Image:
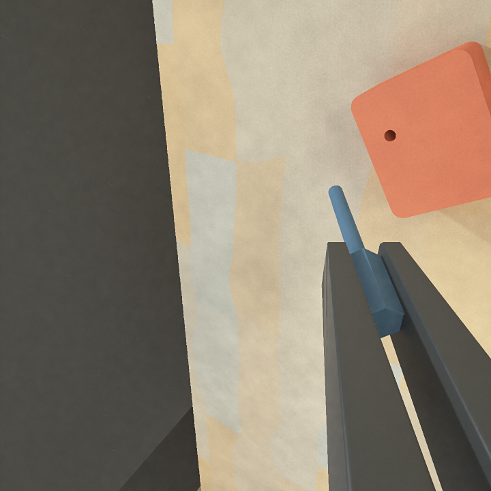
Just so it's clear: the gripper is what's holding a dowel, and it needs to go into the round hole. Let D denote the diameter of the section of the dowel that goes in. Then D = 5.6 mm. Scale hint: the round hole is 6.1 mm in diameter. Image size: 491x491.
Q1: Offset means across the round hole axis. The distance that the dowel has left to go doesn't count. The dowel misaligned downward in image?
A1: Yes

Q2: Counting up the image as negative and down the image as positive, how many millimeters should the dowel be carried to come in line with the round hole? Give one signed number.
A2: -2 mm

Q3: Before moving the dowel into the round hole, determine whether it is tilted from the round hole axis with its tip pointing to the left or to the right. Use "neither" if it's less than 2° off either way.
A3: left

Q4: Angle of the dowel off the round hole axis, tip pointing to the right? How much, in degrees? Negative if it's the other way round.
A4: -32

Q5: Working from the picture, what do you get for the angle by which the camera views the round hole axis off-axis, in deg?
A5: 21

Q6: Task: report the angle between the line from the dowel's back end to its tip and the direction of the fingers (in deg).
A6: 0

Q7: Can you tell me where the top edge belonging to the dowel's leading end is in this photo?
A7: (335, 186)

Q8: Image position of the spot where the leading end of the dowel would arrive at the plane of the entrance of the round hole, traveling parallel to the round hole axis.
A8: (389, 140)

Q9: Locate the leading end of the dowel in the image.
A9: (335, 190)

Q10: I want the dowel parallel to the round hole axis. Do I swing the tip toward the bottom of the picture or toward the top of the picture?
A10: down

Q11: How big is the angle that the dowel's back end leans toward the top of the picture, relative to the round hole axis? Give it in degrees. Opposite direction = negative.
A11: -4
